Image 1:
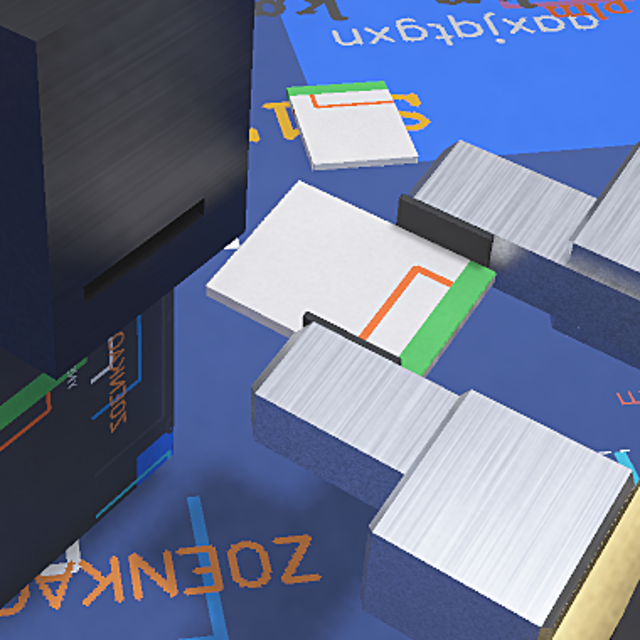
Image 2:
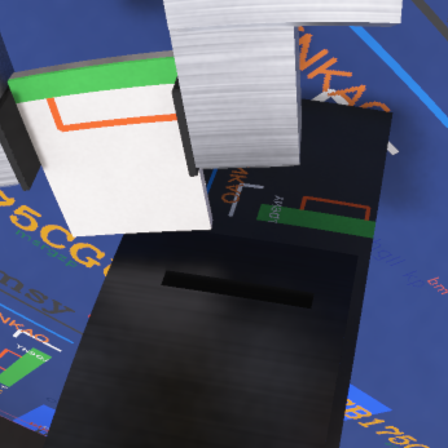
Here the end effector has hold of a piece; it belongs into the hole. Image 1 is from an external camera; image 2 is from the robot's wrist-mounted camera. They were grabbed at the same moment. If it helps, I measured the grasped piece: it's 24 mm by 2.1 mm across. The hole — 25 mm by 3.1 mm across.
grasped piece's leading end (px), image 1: x=253, y=235
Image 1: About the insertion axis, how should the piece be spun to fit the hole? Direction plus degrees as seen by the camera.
CW 9°
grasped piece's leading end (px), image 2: x=141, y=228
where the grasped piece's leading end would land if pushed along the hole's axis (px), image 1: x=224, y=222
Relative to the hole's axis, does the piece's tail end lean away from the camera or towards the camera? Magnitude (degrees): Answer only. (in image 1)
away, 6°
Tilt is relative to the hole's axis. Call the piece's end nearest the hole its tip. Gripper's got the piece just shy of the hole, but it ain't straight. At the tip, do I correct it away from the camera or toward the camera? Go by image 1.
Away
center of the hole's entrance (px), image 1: x=146, y=249
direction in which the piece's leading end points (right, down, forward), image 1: [-0.82, -0.41, 0.40]
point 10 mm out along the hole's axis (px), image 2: x=231, y=251
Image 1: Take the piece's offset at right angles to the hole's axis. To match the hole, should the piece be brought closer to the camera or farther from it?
Closer
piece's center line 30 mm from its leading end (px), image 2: x=93, y=75
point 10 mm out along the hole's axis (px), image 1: x=205, y=279
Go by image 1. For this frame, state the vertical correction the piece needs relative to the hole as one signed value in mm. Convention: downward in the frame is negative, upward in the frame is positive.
-8 mm
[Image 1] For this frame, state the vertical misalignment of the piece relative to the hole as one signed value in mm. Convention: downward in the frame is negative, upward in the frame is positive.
+8 mm
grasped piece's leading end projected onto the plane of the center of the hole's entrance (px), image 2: x=146, y=247
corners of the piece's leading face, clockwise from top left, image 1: x=298, y=180, x=297, y=190, x=205, y=294, x=205, y=285
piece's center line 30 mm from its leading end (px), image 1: x=440, y=328
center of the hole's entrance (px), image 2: x=236, y=288
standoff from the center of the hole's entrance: 5 mm
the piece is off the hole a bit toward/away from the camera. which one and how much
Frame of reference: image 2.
away, 13 mm
